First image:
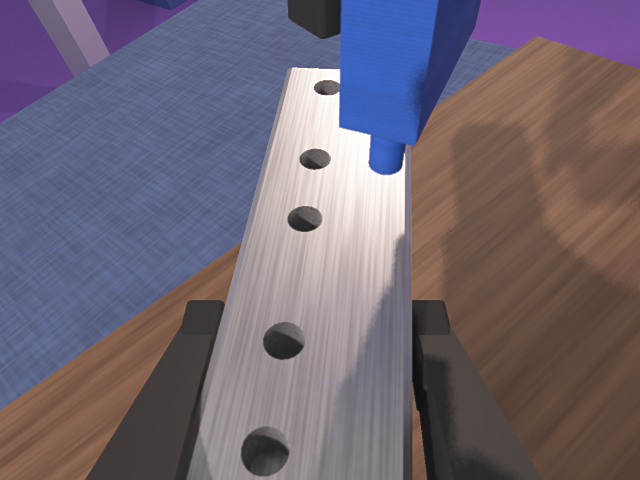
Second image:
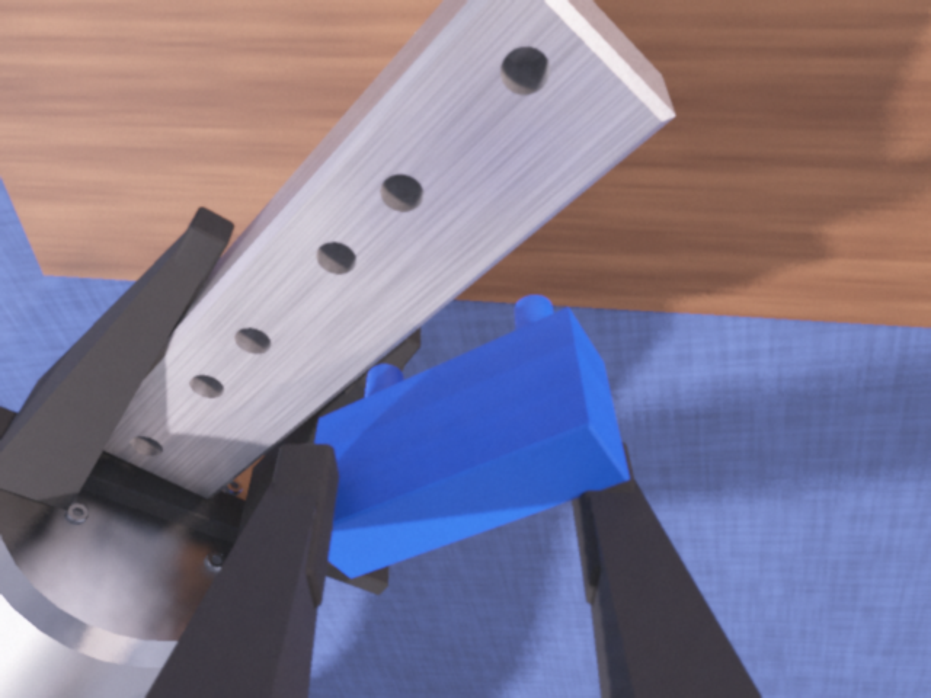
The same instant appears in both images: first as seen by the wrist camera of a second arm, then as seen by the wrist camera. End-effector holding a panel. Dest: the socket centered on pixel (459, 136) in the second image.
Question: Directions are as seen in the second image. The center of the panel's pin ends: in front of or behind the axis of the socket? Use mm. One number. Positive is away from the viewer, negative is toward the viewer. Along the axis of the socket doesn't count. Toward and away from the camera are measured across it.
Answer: +29
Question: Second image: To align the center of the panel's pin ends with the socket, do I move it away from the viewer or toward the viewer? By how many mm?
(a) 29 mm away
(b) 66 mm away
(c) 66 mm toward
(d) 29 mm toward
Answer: d
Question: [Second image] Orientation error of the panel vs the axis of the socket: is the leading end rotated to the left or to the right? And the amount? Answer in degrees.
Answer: 3° left
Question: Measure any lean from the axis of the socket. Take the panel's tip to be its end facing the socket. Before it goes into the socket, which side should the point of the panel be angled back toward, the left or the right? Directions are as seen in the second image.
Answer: It should be angled back toward the right.
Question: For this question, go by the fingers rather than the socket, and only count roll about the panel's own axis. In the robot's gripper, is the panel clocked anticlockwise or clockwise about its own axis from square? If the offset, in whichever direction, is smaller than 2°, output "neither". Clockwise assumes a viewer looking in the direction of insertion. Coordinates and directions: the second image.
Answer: Anticlockwise
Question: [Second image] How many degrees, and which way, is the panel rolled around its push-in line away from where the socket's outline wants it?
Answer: 17° clockwise.
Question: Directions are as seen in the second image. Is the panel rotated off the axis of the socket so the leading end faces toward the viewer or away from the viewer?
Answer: Away
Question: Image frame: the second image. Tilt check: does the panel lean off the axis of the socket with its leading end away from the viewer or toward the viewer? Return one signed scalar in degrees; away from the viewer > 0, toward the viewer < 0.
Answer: +3
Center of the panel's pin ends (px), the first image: (408, 124)
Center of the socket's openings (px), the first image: (321, 120)
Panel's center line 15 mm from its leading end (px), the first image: (418, 51)
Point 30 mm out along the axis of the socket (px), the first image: (319, 1)
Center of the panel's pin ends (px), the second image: (456, 342)
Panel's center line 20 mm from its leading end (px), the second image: (457, 431)
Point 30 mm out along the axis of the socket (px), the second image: (449, 251)
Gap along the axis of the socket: 16 mm
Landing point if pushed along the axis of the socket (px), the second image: (461, 280)
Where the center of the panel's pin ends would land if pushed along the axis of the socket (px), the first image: (399, 185)
